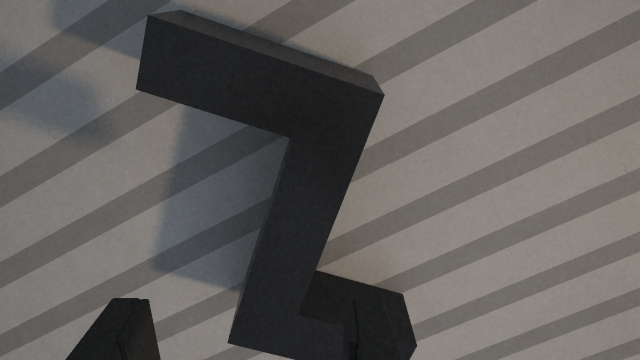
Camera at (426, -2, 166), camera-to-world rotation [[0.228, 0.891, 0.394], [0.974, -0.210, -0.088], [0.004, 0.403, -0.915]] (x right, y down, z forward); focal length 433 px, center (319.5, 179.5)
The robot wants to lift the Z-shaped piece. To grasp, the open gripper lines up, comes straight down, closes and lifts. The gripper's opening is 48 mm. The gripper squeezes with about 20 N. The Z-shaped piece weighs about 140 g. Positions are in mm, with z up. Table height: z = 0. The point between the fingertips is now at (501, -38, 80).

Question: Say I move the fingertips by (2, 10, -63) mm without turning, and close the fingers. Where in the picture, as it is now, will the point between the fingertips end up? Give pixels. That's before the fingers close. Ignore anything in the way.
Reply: (299, 214)

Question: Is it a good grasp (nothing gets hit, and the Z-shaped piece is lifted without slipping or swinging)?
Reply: Yes.

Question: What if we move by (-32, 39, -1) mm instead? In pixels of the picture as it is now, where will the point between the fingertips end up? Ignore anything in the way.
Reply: (378, 189)

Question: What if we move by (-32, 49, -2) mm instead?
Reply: (421, 178)
